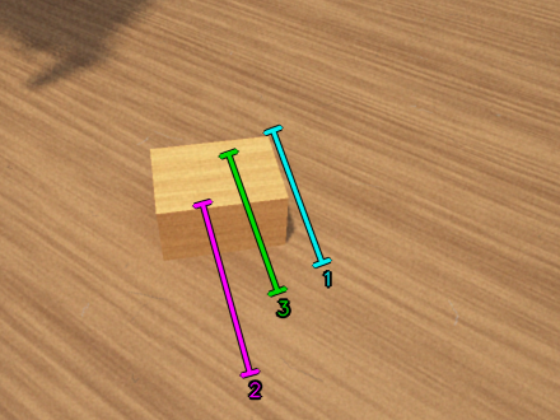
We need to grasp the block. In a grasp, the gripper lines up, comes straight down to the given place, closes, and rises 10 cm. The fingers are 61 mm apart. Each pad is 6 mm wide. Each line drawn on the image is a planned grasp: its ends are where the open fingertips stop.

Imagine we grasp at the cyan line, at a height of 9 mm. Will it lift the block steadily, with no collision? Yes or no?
No
